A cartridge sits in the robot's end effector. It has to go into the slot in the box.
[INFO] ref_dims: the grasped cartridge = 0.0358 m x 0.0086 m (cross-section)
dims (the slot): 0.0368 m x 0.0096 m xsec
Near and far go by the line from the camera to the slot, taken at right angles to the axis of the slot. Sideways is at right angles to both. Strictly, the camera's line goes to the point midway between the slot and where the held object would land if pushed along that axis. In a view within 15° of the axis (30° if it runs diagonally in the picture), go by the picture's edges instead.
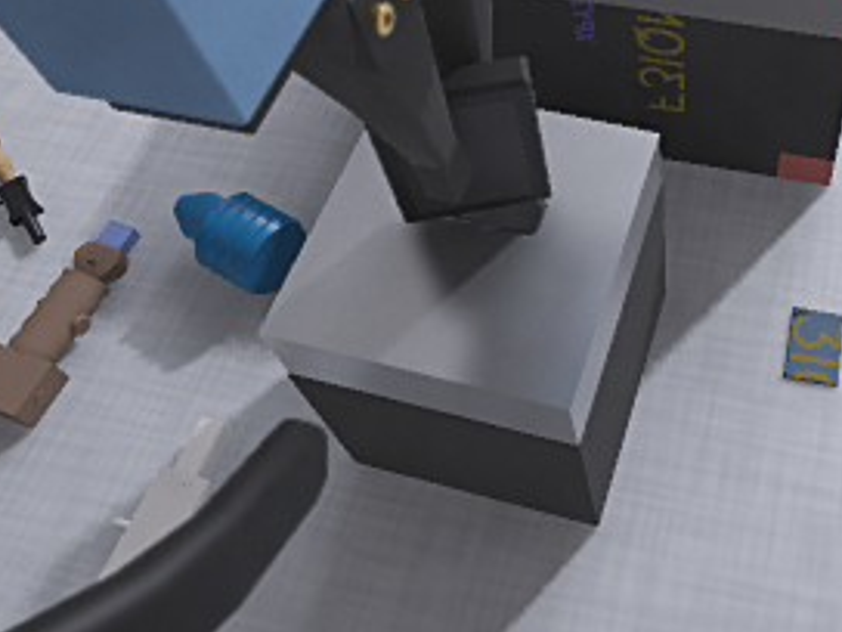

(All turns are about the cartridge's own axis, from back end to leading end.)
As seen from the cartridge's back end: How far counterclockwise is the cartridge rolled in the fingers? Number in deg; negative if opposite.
26
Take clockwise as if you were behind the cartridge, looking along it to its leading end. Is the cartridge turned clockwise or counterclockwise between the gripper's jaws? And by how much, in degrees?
counterclockwise, 26 deg
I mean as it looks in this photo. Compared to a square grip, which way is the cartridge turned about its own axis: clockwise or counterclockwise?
counterclockwise
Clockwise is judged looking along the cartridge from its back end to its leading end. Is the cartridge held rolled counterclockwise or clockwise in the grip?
counterclockwise
